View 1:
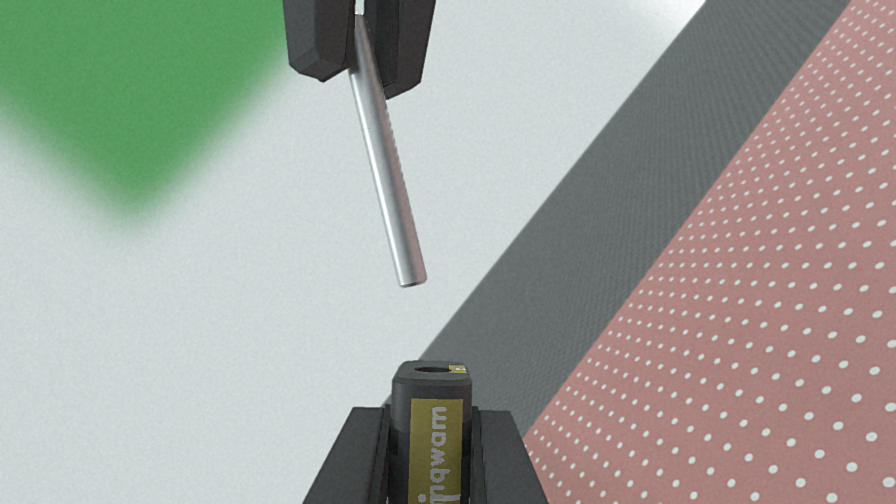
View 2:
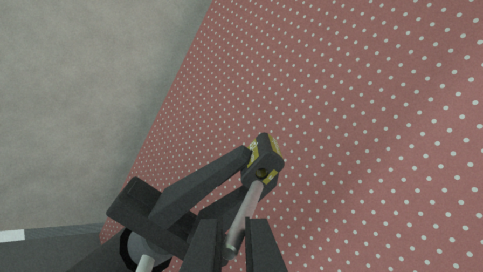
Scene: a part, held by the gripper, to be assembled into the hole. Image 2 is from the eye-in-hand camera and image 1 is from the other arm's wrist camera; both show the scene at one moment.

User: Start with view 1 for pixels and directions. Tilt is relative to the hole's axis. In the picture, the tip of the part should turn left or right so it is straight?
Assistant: left
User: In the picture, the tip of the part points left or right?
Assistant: right
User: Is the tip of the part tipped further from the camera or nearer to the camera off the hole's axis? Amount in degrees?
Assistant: Further, 4°
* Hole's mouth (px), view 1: (433, 369)
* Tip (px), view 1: (413, 285)
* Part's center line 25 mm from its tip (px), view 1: (389, 181)
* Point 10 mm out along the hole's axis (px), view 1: (434, 326)
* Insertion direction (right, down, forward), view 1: [-0.03, 1.00, -0.07]
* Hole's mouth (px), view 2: (261, 174)
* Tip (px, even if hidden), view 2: (257, 185)
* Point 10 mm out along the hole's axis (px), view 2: (263, 181)
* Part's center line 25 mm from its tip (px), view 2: (248, 205)
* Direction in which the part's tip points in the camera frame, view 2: [0.23, -0.25, 0.94]
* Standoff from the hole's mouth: 19.3 mm
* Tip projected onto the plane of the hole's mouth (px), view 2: (255, 170)
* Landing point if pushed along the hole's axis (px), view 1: (411, 369)
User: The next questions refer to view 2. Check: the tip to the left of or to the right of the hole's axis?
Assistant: Left
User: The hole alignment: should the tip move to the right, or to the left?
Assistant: Right
